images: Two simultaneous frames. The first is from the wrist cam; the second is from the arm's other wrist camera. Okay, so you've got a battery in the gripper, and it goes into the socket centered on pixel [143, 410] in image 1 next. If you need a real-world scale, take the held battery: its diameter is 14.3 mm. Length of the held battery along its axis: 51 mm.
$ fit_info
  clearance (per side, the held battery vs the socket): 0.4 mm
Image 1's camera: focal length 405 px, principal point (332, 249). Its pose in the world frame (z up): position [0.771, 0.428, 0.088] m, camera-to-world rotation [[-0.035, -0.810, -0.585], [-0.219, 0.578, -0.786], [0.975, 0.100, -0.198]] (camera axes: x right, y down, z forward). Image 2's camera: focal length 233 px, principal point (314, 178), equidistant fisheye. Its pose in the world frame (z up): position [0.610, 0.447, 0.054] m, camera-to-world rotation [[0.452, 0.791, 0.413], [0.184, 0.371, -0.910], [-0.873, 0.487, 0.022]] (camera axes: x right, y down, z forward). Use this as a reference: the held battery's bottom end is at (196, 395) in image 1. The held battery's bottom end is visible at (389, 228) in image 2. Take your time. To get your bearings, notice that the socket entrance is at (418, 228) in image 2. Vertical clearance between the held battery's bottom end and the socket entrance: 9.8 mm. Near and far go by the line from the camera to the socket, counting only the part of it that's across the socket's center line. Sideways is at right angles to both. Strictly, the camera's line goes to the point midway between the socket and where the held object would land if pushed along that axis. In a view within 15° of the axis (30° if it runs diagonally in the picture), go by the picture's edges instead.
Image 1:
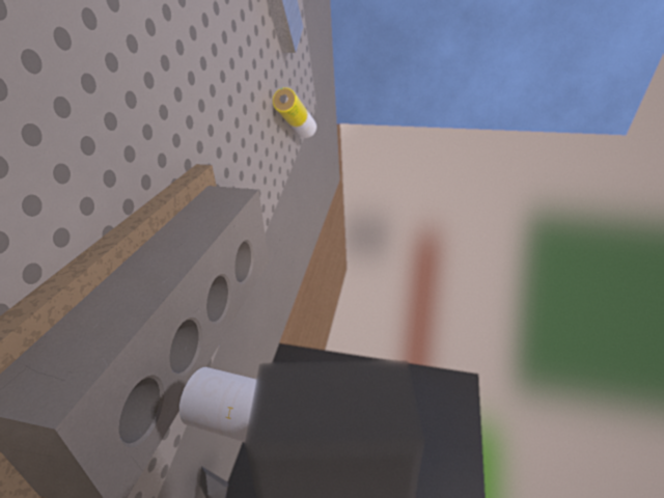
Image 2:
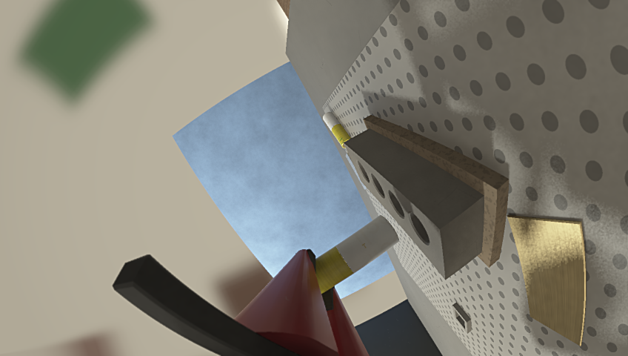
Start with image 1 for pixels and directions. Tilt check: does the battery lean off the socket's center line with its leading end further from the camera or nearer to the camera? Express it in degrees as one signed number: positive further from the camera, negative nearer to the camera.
5

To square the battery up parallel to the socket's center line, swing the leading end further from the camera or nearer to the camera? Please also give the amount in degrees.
5° nearer

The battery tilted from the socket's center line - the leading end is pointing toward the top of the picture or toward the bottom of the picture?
Up

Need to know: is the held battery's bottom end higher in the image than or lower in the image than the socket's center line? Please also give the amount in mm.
5.7 mm higher

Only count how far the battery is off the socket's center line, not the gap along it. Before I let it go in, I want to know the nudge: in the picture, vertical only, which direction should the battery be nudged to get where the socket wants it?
Down

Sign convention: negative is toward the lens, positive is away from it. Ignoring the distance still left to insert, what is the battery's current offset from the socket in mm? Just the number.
5.3
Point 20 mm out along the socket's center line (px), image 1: (218, 425)
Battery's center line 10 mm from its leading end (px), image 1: (230, 404)
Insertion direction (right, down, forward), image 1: [-0.98, -0.10, 0.20]
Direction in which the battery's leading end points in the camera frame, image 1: [-0.95, -0.12, 0.29]
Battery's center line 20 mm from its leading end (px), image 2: (351, 255)
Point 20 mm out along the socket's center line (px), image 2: (377, 253)
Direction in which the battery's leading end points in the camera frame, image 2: [0.83, -0.55, 0.05]
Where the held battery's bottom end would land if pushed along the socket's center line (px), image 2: (408, 216)
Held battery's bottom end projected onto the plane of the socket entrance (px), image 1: (162, 388)
